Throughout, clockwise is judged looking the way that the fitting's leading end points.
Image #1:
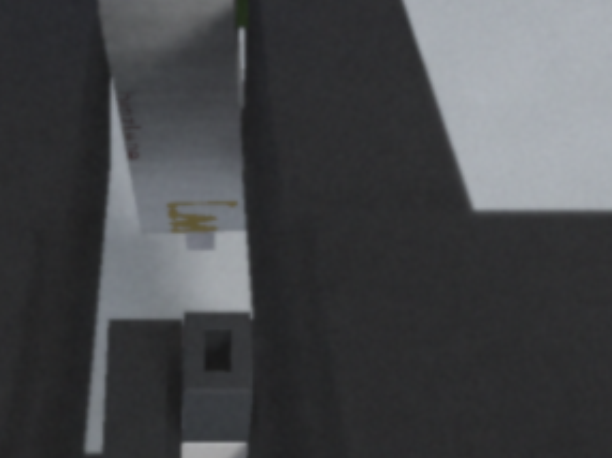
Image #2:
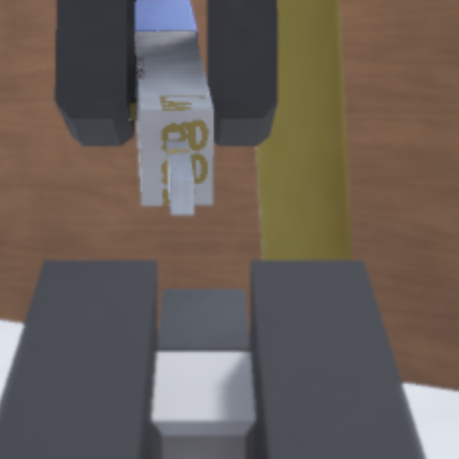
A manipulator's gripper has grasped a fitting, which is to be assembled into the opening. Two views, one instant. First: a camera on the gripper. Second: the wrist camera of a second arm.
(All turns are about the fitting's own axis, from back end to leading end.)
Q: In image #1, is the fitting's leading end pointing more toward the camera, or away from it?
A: away
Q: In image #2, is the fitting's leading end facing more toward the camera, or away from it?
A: toward
